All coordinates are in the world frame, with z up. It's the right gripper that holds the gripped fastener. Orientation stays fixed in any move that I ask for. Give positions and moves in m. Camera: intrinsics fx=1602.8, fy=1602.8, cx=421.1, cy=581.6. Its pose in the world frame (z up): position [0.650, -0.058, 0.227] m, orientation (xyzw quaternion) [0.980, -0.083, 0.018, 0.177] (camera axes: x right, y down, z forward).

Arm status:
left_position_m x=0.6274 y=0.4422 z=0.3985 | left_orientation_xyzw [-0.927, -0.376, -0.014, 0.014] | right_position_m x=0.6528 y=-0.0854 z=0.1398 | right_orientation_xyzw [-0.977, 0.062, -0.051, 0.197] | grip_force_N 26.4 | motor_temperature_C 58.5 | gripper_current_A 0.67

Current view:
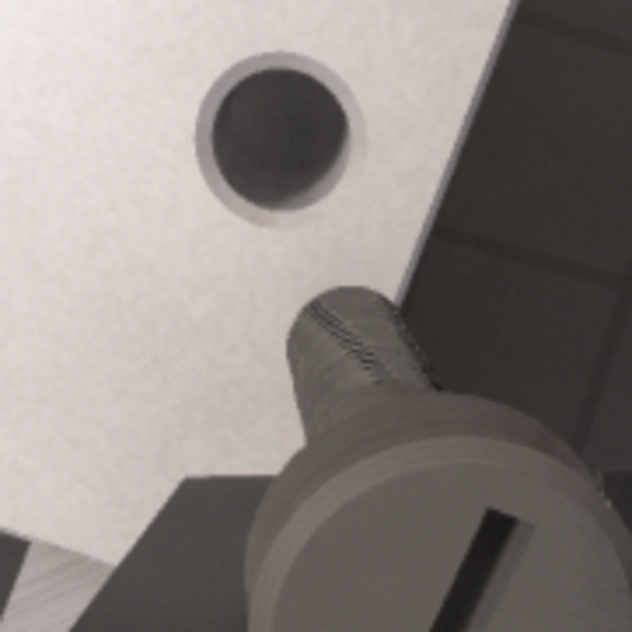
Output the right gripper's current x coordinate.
0.6528
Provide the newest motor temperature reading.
58.5 C
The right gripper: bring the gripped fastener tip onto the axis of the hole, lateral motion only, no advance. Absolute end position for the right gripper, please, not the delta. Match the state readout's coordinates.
x=0.6502 y=-0.0700 z=0.1398
